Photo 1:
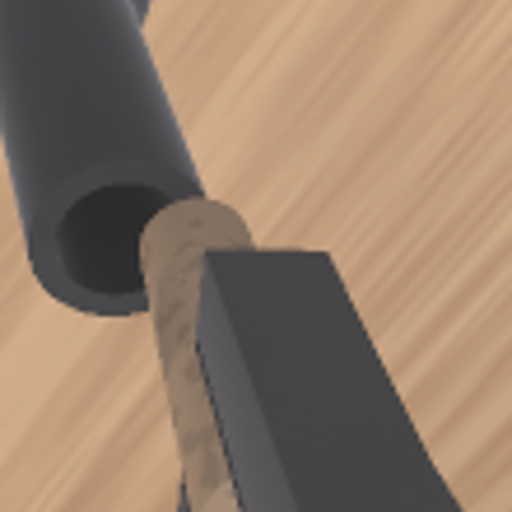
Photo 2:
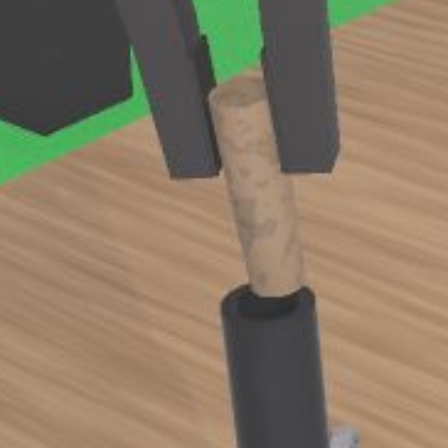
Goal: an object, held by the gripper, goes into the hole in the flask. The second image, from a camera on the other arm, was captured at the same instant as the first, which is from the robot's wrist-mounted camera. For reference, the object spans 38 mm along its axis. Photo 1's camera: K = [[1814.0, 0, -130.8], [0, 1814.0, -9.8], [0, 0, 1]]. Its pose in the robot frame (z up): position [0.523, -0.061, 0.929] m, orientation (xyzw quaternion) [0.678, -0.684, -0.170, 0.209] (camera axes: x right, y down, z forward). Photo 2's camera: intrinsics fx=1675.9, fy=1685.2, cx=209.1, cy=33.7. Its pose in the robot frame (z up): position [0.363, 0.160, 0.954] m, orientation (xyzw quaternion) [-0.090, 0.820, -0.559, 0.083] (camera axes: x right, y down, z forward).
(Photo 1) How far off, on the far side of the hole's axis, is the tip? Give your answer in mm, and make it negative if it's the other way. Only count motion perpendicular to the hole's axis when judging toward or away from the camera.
2.8
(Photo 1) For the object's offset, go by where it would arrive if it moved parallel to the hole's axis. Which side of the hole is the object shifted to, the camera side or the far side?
The far side, 2.8 mm.
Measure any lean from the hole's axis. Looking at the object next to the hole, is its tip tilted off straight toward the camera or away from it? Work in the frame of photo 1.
Its tip is tilted off away from the camera.
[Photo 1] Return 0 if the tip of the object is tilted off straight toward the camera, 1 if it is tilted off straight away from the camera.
1
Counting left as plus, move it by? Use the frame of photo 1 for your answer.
6.0 mm
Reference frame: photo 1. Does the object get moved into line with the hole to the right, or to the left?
left
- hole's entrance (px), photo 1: (121, 239)
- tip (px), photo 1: (195, 246)
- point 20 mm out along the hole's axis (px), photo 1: (165, 383)
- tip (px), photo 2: (278, 281)
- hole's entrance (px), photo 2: (267, 303)
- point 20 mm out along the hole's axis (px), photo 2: (256, 200)
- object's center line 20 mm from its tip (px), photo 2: (259, 184)
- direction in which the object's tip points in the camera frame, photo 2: [0.18, 0.91, 0.38]
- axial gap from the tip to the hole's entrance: 0.5 mm
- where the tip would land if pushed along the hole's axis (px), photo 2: (278, 284)
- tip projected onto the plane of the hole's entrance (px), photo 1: (194, 243)
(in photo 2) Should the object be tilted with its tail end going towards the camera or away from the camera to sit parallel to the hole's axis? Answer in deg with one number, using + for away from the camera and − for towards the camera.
2
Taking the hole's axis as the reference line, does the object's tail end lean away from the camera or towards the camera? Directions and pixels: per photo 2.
towards
